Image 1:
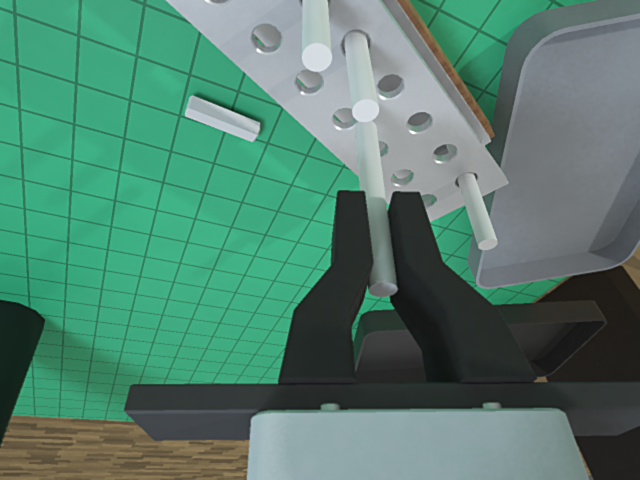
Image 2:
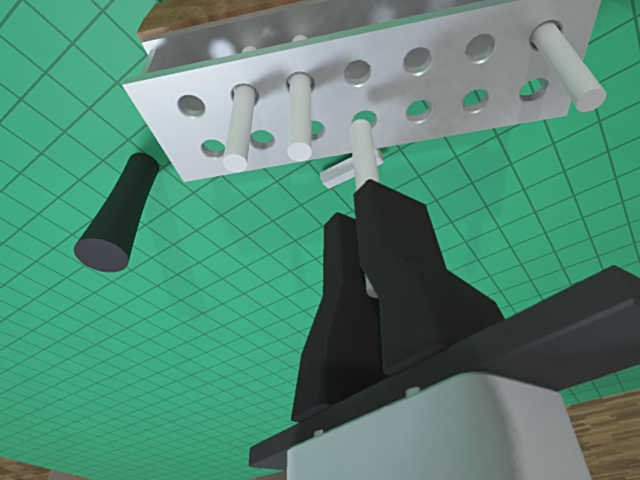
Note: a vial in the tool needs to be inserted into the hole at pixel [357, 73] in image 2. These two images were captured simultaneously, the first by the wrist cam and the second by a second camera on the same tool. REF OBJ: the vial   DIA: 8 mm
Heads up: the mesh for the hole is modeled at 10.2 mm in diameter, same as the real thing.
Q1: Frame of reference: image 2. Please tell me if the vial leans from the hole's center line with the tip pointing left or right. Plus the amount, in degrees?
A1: 0 degrees
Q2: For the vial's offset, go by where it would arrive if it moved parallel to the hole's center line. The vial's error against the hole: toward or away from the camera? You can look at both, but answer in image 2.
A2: Away
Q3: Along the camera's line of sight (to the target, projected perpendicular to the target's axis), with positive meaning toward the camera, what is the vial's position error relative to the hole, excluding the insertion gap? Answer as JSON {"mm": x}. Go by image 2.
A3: {"mm": -12.3}
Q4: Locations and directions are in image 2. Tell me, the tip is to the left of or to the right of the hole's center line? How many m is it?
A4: left, 0.0018 m
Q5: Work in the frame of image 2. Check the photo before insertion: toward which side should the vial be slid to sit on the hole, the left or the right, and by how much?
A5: The right, 1.8 mm
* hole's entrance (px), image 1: (390, 87)
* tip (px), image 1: (365, 127)
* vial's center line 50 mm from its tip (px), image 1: (376, 231)
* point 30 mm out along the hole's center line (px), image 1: (401, 136)
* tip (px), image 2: (360, 127)
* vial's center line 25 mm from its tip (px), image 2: (366, 174)
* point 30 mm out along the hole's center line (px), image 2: (364, 122)
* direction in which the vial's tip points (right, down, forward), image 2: [-0.03, -0.80, 0.60]
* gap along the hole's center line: 0.0161 m
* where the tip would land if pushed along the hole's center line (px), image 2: (357, 102)
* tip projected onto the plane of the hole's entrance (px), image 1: (362, 102)
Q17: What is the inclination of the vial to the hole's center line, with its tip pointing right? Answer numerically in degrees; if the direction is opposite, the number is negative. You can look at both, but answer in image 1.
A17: 1
